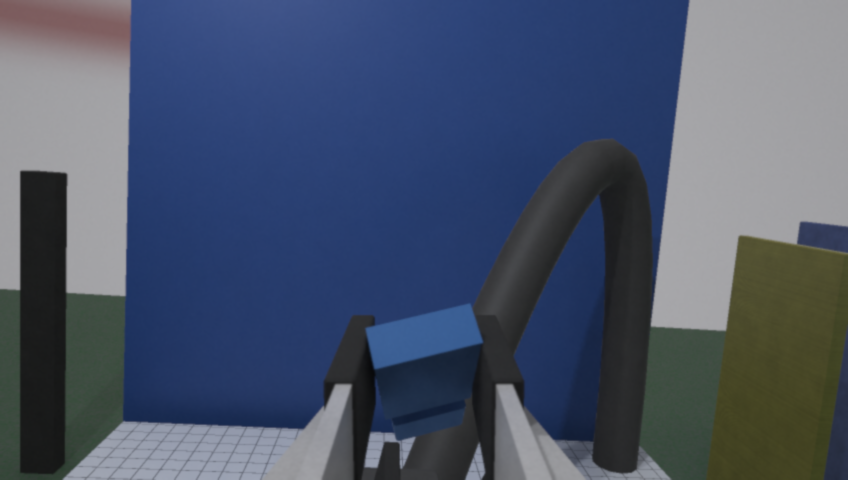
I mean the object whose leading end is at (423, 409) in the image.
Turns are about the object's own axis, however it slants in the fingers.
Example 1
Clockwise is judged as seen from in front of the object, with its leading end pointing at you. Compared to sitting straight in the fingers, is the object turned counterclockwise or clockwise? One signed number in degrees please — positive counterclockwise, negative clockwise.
-14
